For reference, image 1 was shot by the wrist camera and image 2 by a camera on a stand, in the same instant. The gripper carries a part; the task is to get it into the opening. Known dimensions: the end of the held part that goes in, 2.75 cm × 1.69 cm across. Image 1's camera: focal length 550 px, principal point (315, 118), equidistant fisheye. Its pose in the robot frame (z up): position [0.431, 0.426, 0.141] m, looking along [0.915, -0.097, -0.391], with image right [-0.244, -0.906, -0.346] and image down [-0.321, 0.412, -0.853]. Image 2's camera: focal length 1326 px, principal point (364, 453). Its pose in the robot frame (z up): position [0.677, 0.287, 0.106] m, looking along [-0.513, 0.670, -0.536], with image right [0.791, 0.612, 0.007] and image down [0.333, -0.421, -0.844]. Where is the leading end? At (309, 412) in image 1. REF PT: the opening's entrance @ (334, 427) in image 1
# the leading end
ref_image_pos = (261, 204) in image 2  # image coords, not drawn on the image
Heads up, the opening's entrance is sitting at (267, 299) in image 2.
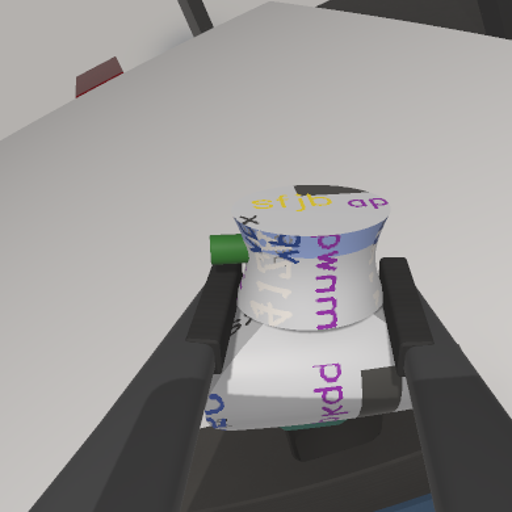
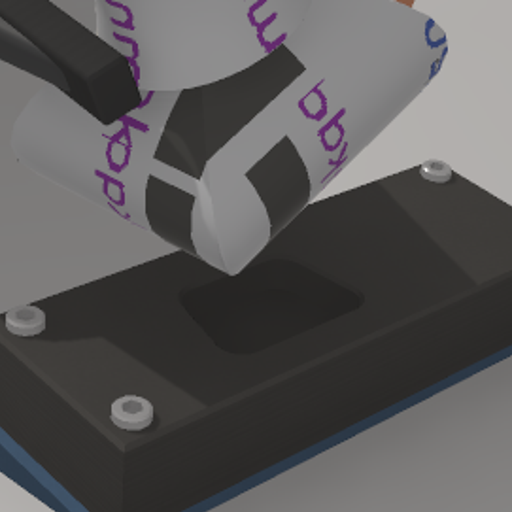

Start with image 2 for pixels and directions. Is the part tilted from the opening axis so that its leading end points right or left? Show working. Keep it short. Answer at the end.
Leading end at (261, 204)
30 mm back along its center line: (220, 64)
If it were straight, that would be at (279, 38)
The difference has a component of 54.6 px left
At about 6.45 px/mm, that's 54.6 / 6.45 = 8.5 mm
Its tail end leans asin(8.5 / 30) = 16° that way, so its leading end points right
So: right

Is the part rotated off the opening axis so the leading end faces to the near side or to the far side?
far side

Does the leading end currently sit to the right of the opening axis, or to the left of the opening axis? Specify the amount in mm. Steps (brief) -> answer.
Leading end at (261, 204), opening at (267, 299)
Gap along the axis ≈ 14.8 mm
Pushed straight in, it lands at (253, 276)
Its miss has a component of 15.9 px left
Scale that way ≈ 5.65 px/mm
Offset = 15.9 / 5.65 = 2.8 mm
So: left, 2.8 mm

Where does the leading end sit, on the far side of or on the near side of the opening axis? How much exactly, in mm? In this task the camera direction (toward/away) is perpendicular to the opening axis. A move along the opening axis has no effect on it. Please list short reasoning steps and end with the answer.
Image 2: leading end at (261, 204), opening at (267, 299)
Image 1: leading end at (309, 412), opening at (334, 427)
Let g be the gap along the axis, d the offset away from image 2's camera, and s the offset to the right in image 2
s ≈ -2.8 mm
In image 2 it looks 16.0 mm out along the axis: 0.83 g + 0.56 d = 16.0
In image 1 it looks -4.3 mm across the axis (right is positive): -0.85 d - 0.52 s = -4.3
Solving: g = 14.7 mm, d = 6.8 mm
So: far side, 6.8 mm

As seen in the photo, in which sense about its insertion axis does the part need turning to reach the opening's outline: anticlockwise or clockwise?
clockwise

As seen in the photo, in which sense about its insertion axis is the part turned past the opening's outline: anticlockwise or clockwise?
anticlockwise

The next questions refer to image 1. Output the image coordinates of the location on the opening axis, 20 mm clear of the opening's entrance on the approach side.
(310, 382)

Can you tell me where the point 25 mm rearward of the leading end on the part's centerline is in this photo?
(310, 342)

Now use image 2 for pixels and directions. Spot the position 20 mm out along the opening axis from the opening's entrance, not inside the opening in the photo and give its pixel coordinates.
(278, 199)

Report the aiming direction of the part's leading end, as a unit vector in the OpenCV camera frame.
[0.15, 0.57, 0.81]

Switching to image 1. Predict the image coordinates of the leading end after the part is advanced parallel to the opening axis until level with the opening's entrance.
(328, 445)
